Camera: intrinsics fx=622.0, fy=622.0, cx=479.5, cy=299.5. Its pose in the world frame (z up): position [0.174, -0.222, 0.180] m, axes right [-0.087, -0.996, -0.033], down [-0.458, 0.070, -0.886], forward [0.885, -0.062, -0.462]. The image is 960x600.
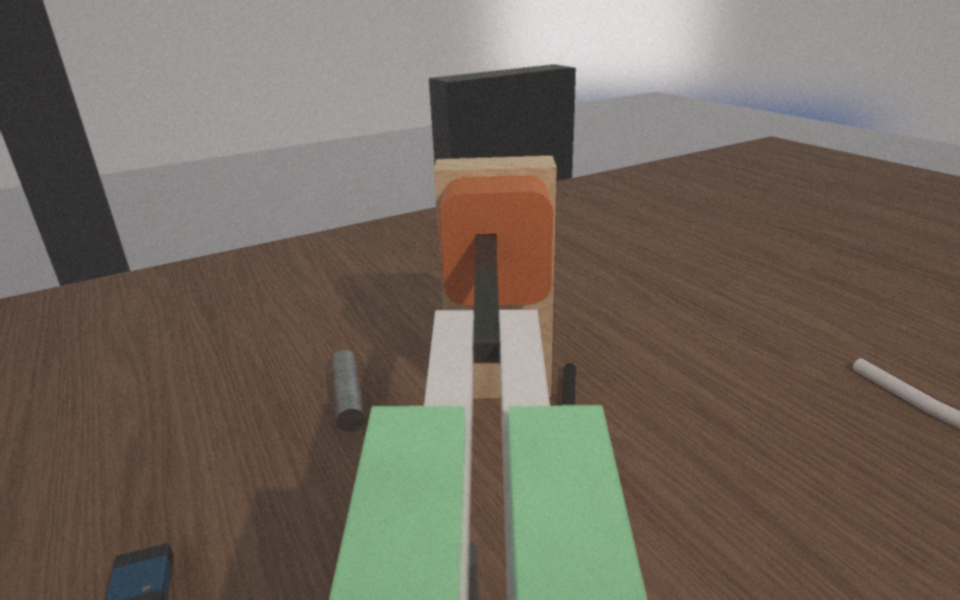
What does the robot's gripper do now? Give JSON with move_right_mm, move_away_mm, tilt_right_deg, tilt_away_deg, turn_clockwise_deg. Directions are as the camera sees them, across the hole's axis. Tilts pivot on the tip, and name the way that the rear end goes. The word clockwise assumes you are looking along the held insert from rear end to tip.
{"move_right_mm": 0.0, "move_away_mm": 0.0, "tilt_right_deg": 0, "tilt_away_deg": 0, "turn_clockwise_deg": -1}
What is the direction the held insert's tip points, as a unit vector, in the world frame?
[1.00, -0.09, 0.00]
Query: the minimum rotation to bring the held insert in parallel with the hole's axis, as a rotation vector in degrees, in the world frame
[0, 0, 0]
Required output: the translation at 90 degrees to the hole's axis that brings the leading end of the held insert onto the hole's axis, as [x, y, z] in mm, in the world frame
[0.0, 0.0, 0.0]
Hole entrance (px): (486, 244)
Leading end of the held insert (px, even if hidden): (486, 244)
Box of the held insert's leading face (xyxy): [477, 236, 494, 252]
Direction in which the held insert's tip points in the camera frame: [0.01, -0.46, 0.89]
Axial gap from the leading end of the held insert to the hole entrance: 0.1 mm
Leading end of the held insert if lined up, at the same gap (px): (486, 244)
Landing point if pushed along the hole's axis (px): (486, 244)
